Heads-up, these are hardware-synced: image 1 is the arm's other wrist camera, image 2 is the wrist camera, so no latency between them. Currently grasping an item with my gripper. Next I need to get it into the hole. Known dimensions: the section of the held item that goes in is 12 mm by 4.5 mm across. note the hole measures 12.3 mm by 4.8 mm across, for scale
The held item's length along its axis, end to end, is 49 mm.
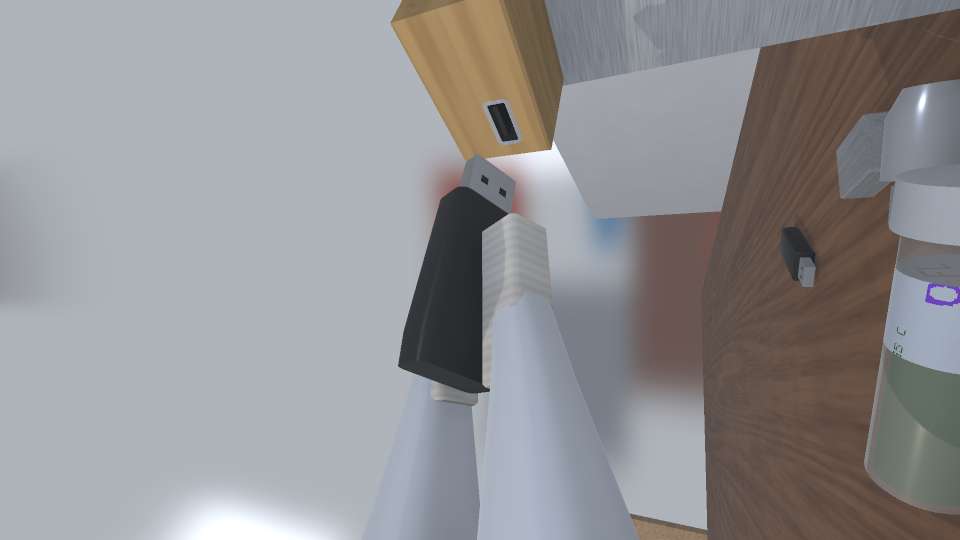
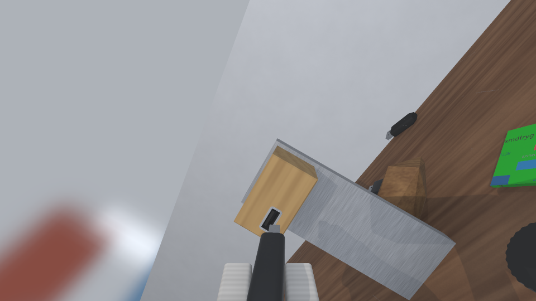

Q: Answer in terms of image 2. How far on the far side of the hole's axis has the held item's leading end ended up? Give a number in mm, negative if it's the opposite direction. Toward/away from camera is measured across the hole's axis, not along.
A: -3.0
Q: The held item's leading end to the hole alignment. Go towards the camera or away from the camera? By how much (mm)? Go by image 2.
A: Away, 3.0 mm
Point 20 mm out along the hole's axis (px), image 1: (488, 180)
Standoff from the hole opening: 21.2 mm
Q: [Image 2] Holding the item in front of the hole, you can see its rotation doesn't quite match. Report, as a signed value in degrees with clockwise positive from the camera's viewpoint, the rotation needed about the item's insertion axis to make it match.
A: +29 degrees
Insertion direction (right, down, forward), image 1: [0.21, -0.86, 0.47]
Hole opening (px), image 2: (270, 219)
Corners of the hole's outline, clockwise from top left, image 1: (486, 105), (504, 102), (518, 139), (502, 141)
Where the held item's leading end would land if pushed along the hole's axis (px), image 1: (507, 109)
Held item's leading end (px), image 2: (274, 237)
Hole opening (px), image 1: (503, 123)
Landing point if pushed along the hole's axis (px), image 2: (278, 216)
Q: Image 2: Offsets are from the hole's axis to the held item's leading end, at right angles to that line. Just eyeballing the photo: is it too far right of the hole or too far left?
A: It's too far right.
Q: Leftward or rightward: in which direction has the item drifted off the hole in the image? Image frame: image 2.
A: Rightward
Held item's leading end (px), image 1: (491, 171)
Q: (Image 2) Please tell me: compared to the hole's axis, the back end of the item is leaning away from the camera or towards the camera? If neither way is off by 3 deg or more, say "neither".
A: neither
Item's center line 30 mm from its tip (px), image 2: (268, 287)
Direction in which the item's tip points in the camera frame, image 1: [0.17, -0.86, 0.49]
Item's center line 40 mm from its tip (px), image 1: (457, 332)
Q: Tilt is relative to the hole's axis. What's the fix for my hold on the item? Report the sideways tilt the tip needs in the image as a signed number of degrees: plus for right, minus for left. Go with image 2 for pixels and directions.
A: 2°
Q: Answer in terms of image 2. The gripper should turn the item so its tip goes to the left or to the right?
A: So the tip goes to the right.
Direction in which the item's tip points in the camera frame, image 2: [0.09, -0.18, 0.98]
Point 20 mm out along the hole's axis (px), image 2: (265, 239)
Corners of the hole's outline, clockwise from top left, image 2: (272, 208), (280, 212), (268, 231), (261, 226)
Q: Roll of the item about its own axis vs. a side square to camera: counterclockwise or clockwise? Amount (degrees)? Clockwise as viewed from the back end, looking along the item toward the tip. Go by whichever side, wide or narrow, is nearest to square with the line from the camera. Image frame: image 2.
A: Counterclockwise, 6 deg
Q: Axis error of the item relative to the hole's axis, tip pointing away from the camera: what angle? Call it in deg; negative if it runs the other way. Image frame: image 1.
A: 1
